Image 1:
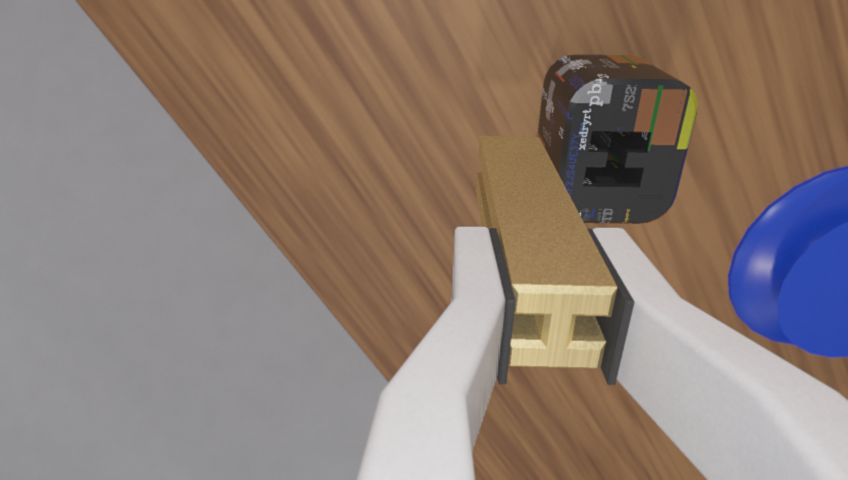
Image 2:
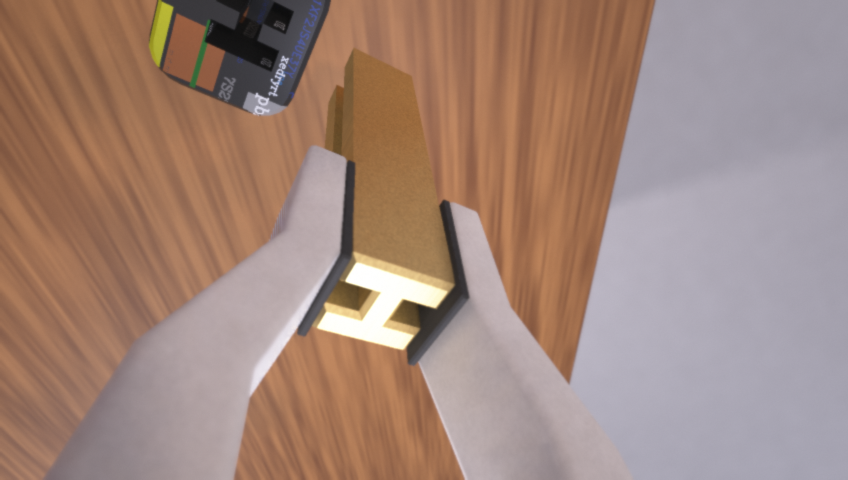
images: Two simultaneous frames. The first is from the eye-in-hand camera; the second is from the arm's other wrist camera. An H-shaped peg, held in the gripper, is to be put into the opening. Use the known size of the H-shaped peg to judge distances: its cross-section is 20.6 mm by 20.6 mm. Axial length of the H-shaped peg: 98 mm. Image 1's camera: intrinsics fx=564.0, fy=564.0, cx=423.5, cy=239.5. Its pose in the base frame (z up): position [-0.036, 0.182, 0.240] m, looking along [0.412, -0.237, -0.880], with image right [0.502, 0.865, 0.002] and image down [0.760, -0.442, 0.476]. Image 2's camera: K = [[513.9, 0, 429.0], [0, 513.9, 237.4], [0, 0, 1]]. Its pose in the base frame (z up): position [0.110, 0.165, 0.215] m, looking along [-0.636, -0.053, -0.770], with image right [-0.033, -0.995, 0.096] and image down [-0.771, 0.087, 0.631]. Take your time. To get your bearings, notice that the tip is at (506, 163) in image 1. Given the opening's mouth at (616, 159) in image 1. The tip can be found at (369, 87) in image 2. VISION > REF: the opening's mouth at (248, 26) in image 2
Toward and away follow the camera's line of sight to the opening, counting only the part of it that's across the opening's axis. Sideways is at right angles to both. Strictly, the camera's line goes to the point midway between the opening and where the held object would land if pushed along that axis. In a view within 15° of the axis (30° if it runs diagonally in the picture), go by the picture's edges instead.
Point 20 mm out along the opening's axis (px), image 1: (634, 180)
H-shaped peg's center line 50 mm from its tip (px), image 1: (525, 225)
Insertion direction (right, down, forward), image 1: [0.00, -0.48, 0.88]
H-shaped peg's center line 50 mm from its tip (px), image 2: (374, 169)
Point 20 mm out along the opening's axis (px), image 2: (236, 49)
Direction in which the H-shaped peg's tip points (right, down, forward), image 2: [-0.11, -0.64, 0.76]
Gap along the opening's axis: 4.2 mm
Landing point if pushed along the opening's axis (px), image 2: (369, 82)
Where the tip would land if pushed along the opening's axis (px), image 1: (504, 159)
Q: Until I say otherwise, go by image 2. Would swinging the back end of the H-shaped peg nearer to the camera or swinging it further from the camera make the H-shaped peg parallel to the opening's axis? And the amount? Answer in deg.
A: Nearer, 1°
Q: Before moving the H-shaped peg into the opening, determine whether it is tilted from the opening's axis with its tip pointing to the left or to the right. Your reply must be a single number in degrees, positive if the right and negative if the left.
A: -1
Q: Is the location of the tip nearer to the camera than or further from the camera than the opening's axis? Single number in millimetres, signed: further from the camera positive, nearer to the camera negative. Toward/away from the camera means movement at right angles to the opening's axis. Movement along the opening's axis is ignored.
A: 6.0
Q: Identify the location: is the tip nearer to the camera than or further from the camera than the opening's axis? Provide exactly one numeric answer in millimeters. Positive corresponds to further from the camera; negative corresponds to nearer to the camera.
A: 6.0
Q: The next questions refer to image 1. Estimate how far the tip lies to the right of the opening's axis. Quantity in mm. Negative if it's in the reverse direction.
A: -33.2
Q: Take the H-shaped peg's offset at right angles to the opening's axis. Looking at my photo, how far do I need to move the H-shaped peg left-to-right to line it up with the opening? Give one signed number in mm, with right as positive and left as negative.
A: +33.2 mm
